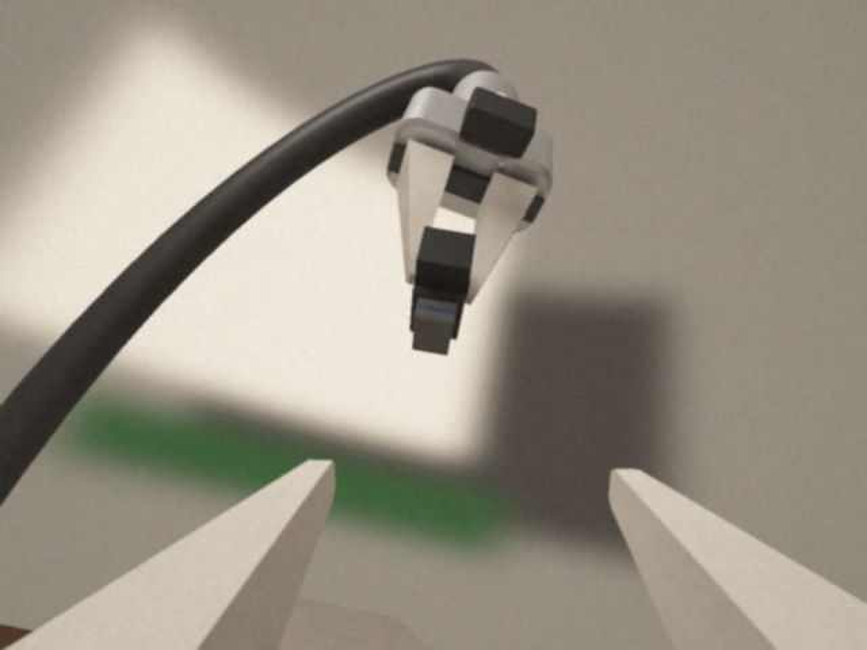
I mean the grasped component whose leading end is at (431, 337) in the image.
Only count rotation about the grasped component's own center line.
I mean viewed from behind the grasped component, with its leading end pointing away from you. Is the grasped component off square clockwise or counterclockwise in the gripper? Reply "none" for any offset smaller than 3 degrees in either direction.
Clockwise

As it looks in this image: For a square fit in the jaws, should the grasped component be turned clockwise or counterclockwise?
Clockwise

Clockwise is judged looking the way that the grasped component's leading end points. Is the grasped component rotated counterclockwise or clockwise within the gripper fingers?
Clockwise

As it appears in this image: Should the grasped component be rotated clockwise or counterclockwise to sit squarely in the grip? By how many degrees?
Clockwise, 11 degrees
